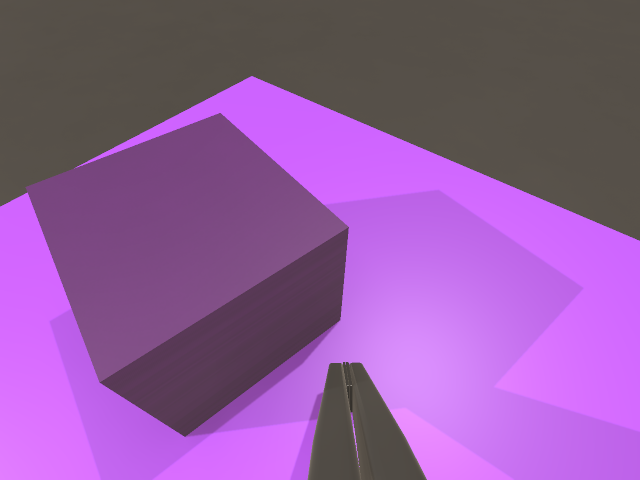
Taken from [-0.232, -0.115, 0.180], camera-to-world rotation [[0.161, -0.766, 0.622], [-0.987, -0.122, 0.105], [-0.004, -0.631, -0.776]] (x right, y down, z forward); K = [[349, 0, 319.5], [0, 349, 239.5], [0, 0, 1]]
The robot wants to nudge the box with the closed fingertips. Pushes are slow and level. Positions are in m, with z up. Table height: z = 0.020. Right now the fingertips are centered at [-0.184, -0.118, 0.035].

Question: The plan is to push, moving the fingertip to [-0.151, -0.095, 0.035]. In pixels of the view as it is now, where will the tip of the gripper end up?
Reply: [305, 296]

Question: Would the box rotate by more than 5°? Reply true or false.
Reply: true

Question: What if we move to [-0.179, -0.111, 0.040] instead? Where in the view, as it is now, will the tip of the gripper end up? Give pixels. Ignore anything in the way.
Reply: [332, 355]

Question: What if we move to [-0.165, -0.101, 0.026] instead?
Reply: [314, 333]
